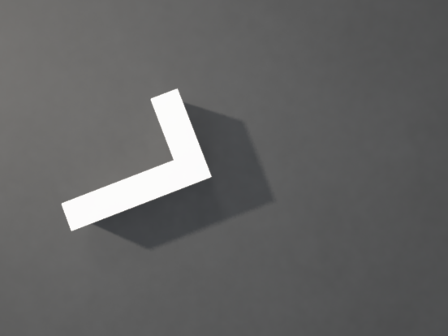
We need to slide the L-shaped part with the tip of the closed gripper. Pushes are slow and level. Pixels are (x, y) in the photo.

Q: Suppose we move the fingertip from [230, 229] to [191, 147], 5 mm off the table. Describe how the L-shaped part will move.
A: It slides, and turns counterclockwise by about 30° (seen from above).
